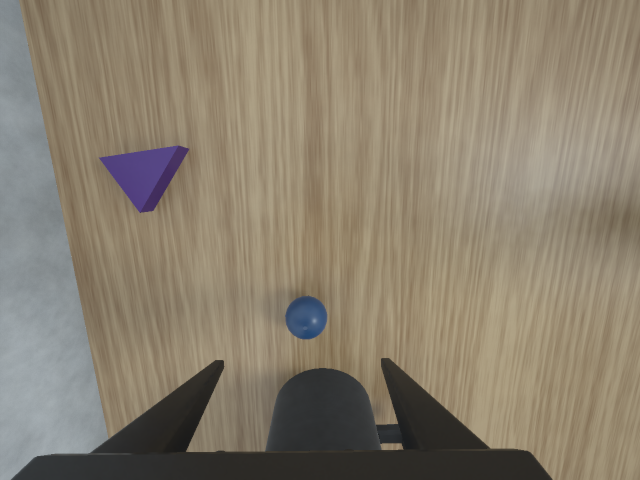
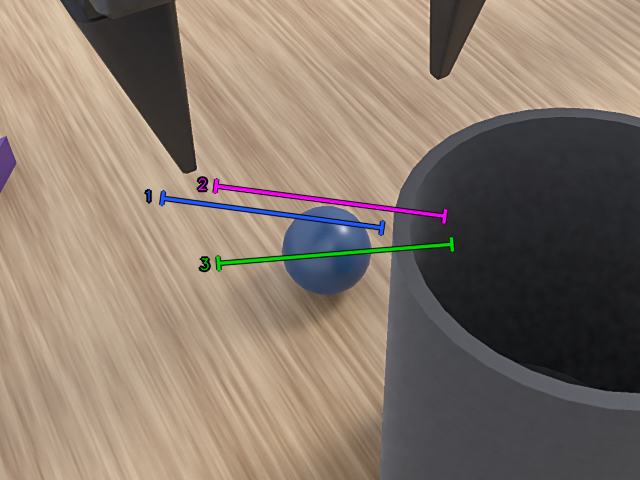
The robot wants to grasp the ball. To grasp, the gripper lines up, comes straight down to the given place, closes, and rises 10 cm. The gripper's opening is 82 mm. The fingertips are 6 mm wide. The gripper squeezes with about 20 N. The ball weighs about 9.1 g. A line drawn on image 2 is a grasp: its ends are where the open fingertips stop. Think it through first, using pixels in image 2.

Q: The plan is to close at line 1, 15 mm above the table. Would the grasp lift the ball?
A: Open fingertips: [162, 198] and [381, 227]
Way in: clear.
The fingers overlap it by 10 mm from their tips.
They only catch its edge, so the first finger pushes it aside.
Answer: No.
